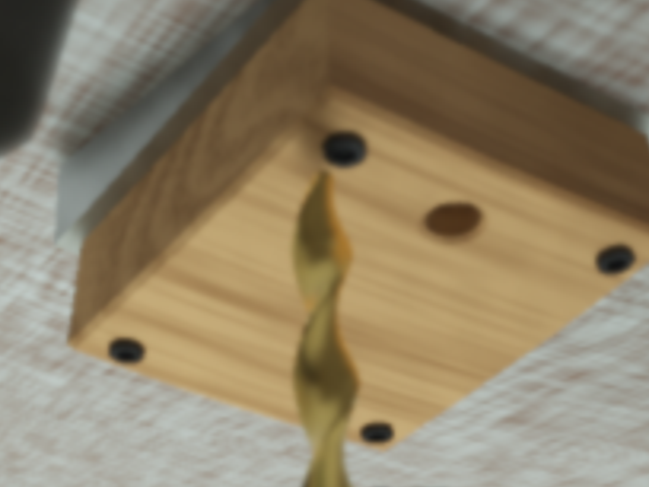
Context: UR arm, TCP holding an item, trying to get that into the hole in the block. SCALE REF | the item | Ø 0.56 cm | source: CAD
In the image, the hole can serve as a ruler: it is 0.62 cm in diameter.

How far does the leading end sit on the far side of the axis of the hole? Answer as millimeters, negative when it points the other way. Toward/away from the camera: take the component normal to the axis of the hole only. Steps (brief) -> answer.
Leading end at [320, 188], hole at [453, 223]
Gap along the axis ≈ 3.7 mm
Pushed straight in, it lands at [319, 160]
Its miss has a component of 74.2 px to the near side
Scale that way ≈ 6.23 px/mm
Offset = 74.2 / 6.23 = 11.9 mm
Answer: -11.9
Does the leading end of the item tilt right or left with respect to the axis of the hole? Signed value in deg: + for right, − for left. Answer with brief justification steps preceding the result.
Leading end at [320, 188]
30 mm back along its center line: [329, 463]
If it were straight, that would be at [330, 463]
The difference has a component of 0.8 px left
At about 12.73 px/mm, that's 0.8 / 12.73 = 0.1 mm
Its rear end leans asin(0.1 / 30) = 0° that way
Answer: 0
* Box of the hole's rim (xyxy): [424, 205, 483, 241]
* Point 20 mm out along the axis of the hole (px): [475, 382]
